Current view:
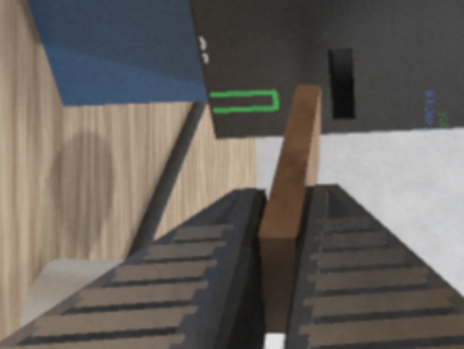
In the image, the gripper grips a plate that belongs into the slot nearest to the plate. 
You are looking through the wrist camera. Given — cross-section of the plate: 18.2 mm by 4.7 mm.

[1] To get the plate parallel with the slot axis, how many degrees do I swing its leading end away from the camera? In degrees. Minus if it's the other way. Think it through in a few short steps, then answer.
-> Leading end at [309, 122]
30 mm back along its center line: [289, 232]
If it were straight, that would be at [290, 232]
The difference has a component of 0.1 px away from the camera
At about 5.04 px/mm, that's 0.1 / 5.04 = 0.0 mm
Its tail end leans asin(0.0 / 30) = 0° that way
Final answer: 0
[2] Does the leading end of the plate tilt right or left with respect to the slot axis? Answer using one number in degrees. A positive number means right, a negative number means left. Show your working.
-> Leading end at [309, 122]
30 mm back along its center line: [289, 232]
If it were straight, that would be at [290, 232]
The difference has a component of 0.6 px left
At about 6.75 px/mm, that's 0.6 / 6.75 = 0.1 mm
Its tail end leans asin(0.1 / 30) = 0° that way
Final answer: 0
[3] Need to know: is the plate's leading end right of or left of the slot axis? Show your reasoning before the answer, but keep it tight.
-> Leading end at [309, 122], slot at [342, 85]
Gap along the axis ≈ 16.2 mm
Pushed straight in, it lands at [315, 85]
Its miss has a component of 26.3 px left
Scale that way ≈ 4.18 px/mm
Offset = 26.3 / 4.18 = 6.3 mm
Final answer: Left
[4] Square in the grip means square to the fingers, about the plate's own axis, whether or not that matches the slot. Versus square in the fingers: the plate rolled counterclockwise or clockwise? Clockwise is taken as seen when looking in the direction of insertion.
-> Clockwise
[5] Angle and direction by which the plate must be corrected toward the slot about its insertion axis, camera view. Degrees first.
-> 4° counterclockwise
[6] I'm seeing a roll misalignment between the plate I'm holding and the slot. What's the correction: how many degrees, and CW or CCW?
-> 4° CCW
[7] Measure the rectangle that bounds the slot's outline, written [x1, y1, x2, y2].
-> [327, 48, 355, 120]
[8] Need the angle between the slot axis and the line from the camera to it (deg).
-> 28
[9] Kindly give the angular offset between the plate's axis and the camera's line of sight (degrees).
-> 33
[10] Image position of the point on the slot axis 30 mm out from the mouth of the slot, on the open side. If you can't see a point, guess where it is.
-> [337, 163]
